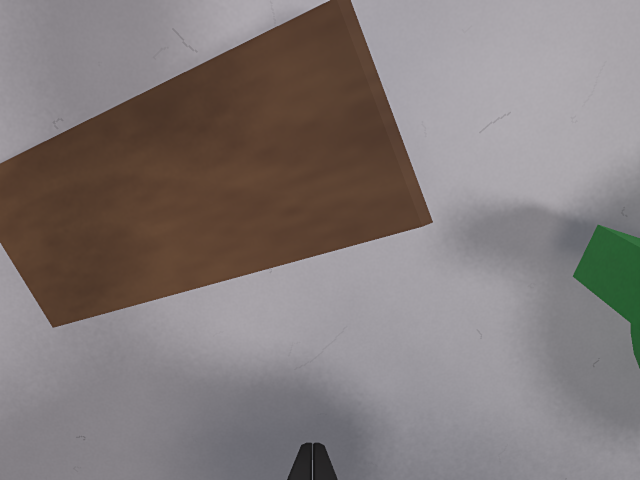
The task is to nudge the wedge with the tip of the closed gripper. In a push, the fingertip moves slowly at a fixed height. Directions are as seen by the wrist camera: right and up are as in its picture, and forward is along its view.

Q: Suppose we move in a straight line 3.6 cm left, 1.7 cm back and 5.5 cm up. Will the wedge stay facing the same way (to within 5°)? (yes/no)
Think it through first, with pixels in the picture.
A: The push goes from [312, 448] to [142, 216].
In the picture, it goes mostly up.
The center of mass is at [230, 168]. Projected to the push's height, it's at [227, 171].
The push's line passes left of the center of mass.
Pushing up, left of the center of mass, turns it clockwise.
Answer: no

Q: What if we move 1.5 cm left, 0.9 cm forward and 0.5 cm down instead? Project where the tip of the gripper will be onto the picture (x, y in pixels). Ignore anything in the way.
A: [254, 452]

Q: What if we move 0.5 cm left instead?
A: [290, 448]
